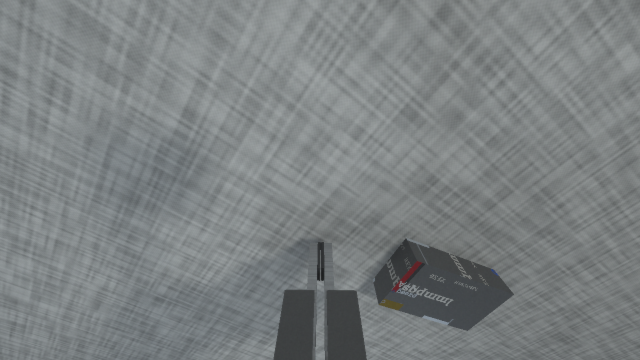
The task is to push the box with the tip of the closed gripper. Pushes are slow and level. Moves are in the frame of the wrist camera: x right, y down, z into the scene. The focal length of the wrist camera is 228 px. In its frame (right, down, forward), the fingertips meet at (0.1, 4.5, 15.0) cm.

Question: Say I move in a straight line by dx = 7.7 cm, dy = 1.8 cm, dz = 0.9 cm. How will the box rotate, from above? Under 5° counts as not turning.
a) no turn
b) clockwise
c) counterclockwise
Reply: b

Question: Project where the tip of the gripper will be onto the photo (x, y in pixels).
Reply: (432, 270)

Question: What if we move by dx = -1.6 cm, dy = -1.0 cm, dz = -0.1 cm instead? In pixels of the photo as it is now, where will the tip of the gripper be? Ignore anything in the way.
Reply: (296, 233)

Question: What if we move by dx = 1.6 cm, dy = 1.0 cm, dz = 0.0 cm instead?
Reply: (344, 263)

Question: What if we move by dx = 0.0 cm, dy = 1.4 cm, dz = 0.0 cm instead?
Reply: (320, 269)

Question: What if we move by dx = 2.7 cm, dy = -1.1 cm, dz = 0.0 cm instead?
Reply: (362, 231)

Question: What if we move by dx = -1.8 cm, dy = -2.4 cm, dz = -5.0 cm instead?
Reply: (279, 227)
